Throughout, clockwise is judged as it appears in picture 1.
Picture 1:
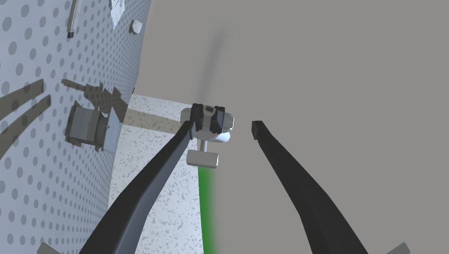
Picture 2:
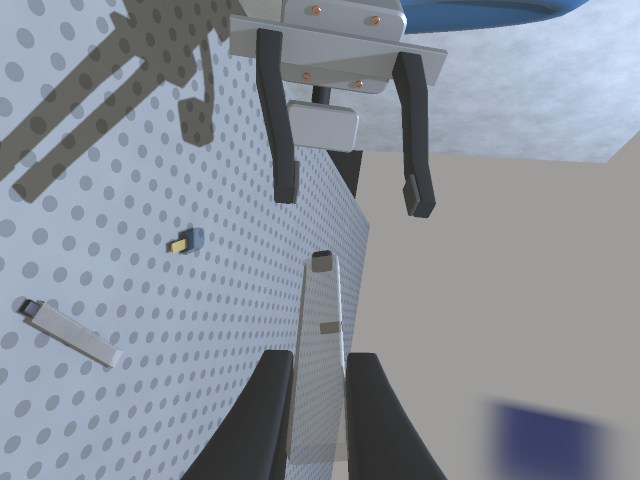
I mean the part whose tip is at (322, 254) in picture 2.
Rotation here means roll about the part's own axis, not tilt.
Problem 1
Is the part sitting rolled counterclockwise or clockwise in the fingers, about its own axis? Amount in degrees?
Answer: Clockwise, 10.3 degrees

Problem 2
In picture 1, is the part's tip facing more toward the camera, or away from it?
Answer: Toward

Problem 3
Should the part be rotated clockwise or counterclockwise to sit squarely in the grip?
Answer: Counterclockwise
